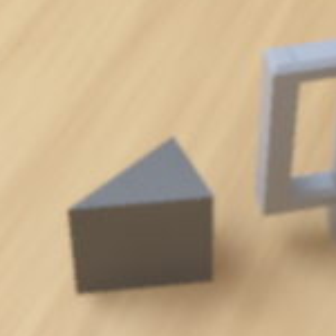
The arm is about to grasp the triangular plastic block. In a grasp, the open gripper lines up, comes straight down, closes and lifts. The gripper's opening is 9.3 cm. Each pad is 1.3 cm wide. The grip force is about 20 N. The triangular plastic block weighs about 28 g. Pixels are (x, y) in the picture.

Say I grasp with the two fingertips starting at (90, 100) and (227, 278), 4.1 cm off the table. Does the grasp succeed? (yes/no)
yes
